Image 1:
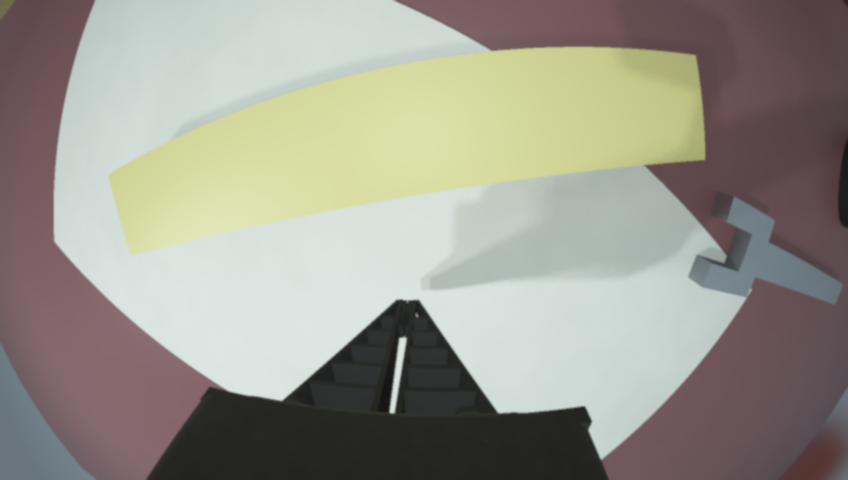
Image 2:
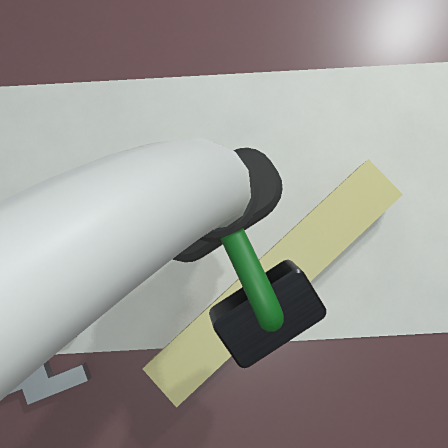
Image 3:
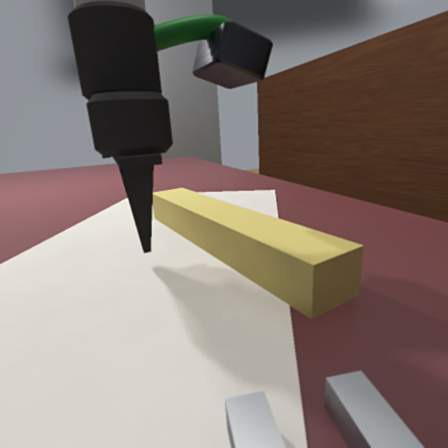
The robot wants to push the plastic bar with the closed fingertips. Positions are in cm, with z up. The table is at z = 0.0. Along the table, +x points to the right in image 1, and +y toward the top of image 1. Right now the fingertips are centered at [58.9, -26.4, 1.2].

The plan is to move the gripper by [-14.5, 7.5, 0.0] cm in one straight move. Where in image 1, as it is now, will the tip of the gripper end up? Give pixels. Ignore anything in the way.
[122, 148]

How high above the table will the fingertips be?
1.2 cm

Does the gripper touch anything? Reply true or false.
true

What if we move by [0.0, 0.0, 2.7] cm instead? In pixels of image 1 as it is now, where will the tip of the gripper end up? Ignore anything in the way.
[402, 345]

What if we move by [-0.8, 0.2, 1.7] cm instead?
[382, 324]

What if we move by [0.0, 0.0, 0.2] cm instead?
[407, 307]

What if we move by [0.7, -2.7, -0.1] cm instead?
[424, 357]

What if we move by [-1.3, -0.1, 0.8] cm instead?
[373, 318]
